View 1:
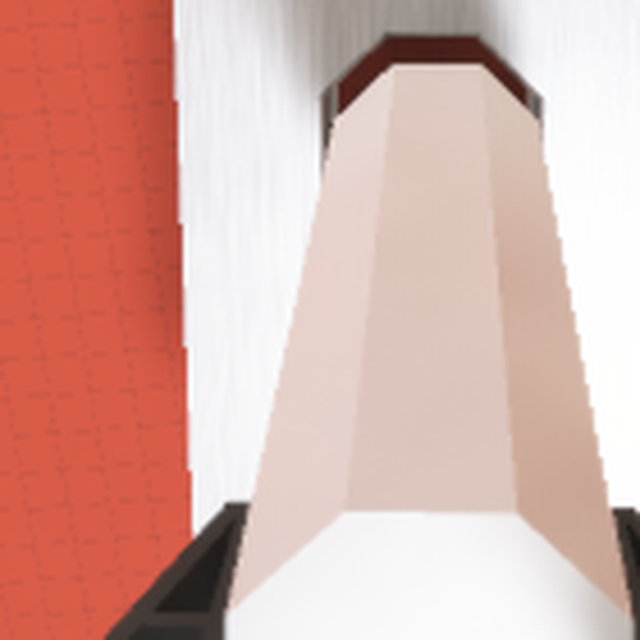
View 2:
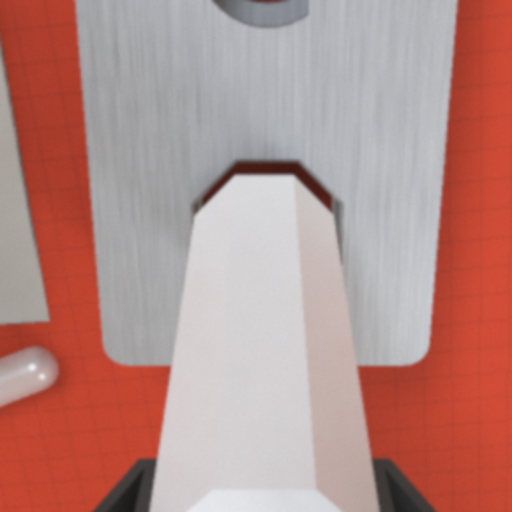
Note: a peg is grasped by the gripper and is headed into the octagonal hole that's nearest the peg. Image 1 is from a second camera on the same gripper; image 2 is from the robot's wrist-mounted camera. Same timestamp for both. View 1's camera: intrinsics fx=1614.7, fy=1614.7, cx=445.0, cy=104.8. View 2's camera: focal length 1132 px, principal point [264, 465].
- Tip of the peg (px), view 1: [436, 161]
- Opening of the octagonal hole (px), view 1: [431, 141]
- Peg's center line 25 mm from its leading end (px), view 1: [435, 217]
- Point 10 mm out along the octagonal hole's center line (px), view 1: [431, 161]
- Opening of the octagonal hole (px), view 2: [267, 234]
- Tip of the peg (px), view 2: [264, 243]
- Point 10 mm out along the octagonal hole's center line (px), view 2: [267, 248]
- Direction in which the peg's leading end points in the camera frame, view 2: [0.00, -0.53, 0.85]
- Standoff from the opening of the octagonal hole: 8.0 mm
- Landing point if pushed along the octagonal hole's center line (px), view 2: [264, 231]
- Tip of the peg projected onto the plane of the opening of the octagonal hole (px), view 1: [436, 145]

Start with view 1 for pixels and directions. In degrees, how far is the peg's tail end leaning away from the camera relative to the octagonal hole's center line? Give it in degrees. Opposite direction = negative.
-1

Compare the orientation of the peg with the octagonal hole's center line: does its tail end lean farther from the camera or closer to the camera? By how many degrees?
1° closer
